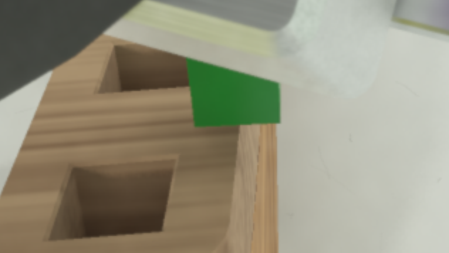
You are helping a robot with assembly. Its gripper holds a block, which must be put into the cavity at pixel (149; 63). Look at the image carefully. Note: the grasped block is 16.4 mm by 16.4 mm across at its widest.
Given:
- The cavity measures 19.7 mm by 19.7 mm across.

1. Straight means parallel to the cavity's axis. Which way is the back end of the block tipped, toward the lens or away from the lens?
Toward the lens
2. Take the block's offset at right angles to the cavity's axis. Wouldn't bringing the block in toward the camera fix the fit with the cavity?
No
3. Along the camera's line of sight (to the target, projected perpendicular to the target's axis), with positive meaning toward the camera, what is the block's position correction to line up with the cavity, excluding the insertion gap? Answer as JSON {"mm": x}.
{"mm": -27}
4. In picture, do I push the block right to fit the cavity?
No
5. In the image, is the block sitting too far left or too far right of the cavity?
Right
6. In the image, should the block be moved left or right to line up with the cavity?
Left
